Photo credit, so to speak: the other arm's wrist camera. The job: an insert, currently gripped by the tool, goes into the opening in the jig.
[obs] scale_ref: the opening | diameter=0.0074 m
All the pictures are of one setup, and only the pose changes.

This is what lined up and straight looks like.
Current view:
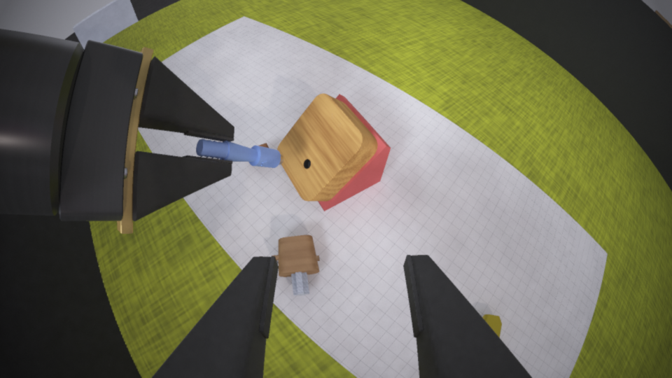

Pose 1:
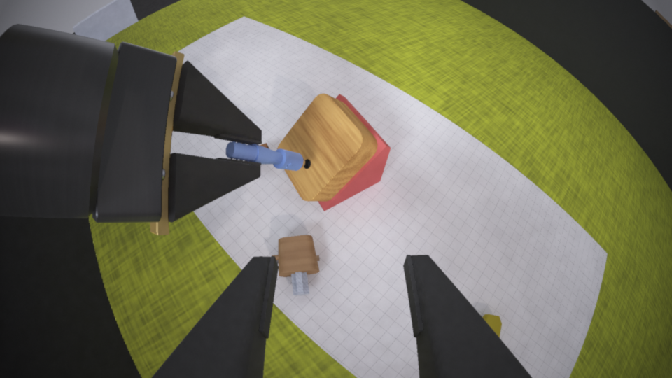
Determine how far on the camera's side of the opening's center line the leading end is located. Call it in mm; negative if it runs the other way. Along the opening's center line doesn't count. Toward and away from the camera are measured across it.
+5.3
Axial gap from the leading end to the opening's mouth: 11.8 mm

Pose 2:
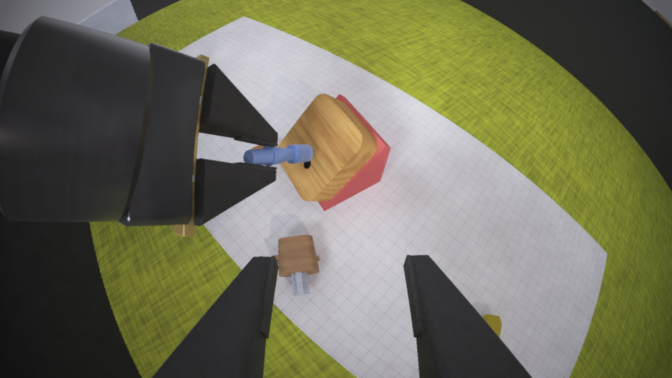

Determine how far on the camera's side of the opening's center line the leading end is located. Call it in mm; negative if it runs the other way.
+2.9
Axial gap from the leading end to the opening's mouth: 1.6 mm

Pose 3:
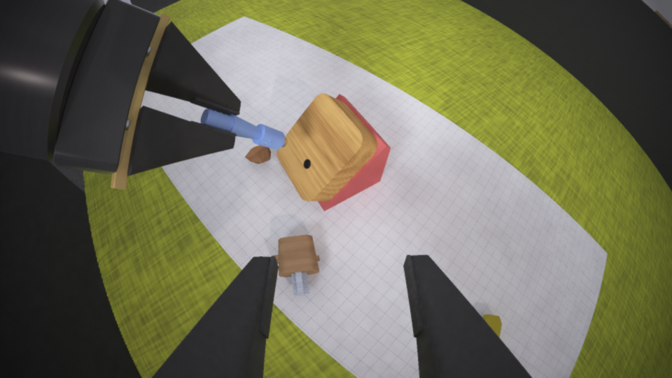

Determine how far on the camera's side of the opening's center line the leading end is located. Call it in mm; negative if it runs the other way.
+1.4
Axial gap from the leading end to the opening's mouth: 28.0 mm

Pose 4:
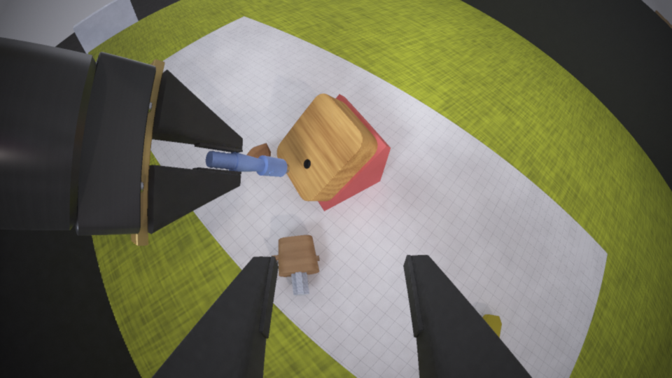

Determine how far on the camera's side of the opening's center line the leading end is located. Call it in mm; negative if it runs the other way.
-0.1
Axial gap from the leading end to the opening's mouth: 20.3 mm

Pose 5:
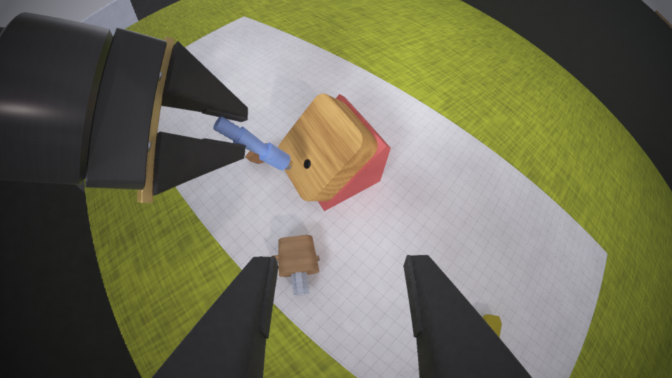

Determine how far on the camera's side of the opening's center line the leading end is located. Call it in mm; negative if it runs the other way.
+0.5
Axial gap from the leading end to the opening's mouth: 18.0 mm
